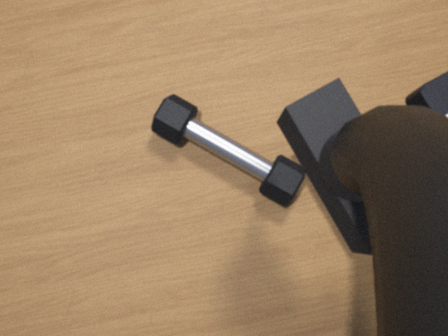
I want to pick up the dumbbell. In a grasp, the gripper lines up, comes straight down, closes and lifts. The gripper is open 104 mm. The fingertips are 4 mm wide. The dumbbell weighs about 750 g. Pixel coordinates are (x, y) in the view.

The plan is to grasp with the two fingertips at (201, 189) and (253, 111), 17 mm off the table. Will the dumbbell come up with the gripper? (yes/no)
yes
